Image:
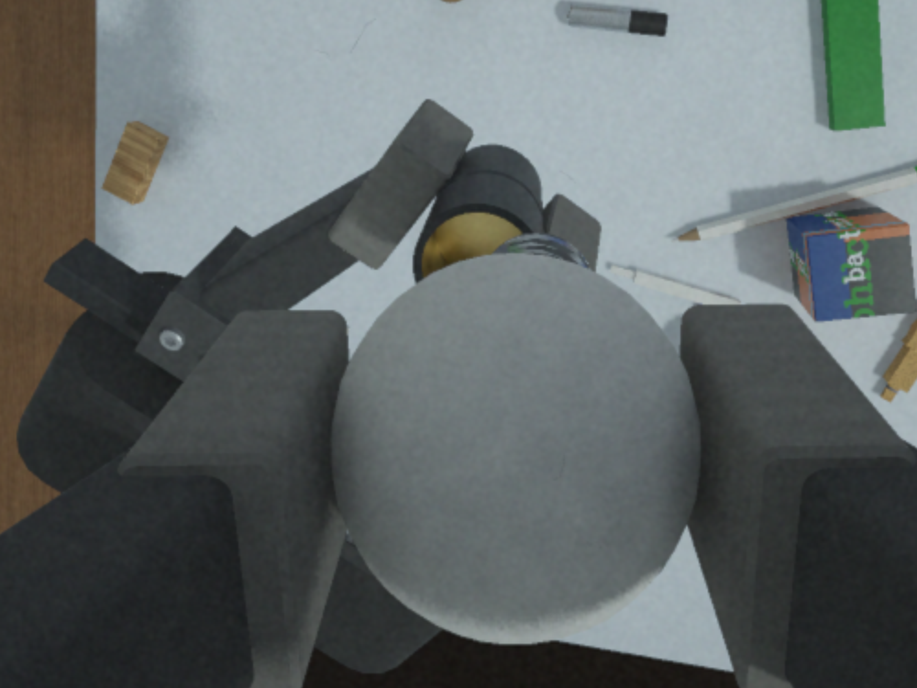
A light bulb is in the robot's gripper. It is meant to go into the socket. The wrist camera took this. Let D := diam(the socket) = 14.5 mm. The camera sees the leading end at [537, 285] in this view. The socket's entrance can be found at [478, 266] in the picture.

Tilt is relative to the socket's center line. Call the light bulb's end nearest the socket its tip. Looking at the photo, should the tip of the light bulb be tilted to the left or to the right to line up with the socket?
To the left.
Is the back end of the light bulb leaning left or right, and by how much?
Left, 3.4°
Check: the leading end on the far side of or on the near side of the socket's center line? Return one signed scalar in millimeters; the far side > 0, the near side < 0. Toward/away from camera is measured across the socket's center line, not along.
-1
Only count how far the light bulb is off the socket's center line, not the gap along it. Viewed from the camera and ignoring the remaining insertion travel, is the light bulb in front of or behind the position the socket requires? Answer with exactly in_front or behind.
in_front
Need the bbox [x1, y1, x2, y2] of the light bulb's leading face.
[482, 232, 593, 335]
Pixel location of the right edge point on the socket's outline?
[534, 272]
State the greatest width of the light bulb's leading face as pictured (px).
112 px
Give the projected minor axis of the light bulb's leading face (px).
103 px
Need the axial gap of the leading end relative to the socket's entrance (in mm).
6 mm
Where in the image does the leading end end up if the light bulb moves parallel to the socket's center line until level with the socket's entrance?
[537, 266]
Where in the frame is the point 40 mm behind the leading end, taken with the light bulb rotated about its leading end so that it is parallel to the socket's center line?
[538, 504]
